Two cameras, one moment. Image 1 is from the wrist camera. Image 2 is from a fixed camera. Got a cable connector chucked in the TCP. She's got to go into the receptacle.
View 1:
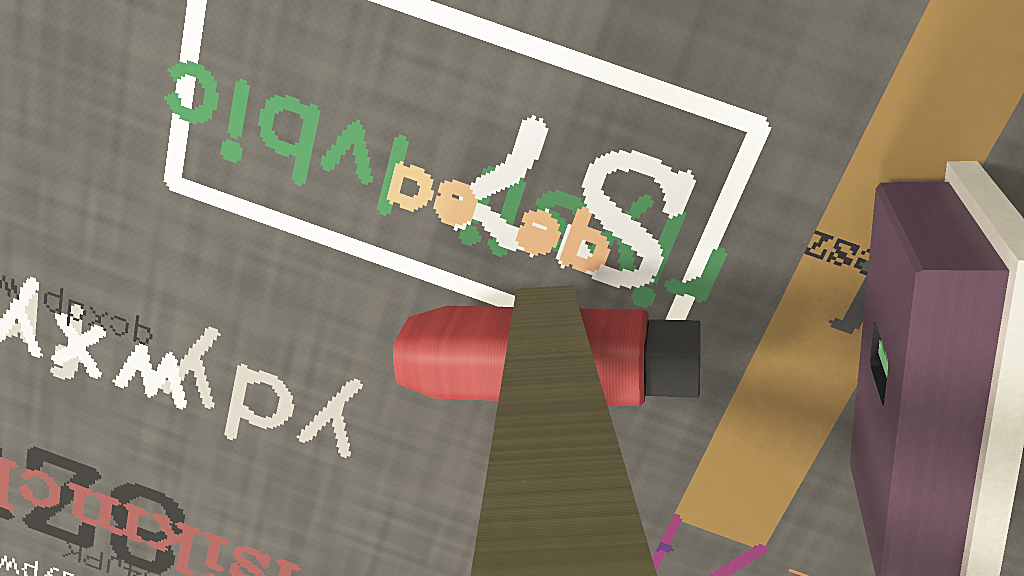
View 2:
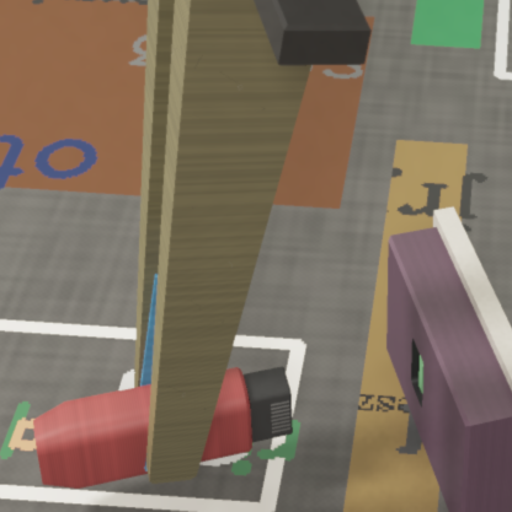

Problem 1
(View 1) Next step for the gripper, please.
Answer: It's lined up and straight, so push it straight in.
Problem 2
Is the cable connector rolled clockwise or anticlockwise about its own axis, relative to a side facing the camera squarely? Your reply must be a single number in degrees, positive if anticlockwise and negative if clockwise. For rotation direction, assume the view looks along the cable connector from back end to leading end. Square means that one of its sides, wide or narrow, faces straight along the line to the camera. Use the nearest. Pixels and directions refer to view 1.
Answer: -30
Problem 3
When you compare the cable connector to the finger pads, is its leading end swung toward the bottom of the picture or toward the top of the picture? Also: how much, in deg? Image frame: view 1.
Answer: 0°
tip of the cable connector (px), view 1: (700, 358)
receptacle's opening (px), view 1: (878, 362)
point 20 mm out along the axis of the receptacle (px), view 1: (737, 359)
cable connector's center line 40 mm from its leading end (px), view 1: (442, 350)
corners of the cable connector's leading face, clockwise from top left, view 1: (700, 317), (700, 357), (699, 400), (699, 359)
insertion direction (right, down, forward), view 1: [0.98, 0.01, -0.19]
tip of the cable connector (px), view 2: (288, 400)
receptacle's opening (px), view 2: (417, 372)
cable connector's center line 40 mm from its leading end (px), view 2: (73, 444)
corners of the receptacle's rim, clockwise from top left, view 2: (412, 335), (423, 364), (422, 410), (410, 381)
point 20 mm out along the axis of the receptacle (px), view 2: (316, 394)
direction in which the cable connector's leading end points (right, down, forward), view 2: [0.95, -0.14, 0.27]
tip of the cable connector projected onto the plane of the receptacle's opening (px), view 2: (417, 372)
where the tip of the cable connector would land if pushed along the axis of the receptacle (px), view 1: (878, 362)
